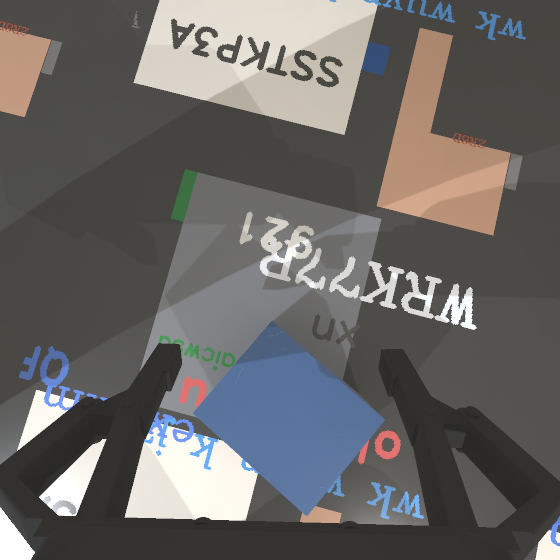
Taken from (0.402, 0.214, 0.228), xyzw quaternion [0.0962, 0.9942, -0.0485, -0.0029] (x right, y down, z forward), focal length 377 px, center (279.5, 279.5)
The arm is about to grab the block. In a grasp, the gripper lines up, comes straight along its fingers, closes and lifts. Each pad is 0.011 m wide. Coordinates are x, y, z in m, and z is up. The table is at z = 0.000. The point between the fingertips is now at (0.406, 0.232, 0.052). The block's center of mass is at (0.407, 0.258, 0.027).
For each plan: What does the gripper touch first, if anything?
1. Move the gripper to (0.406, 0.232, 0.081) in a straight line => Nothing
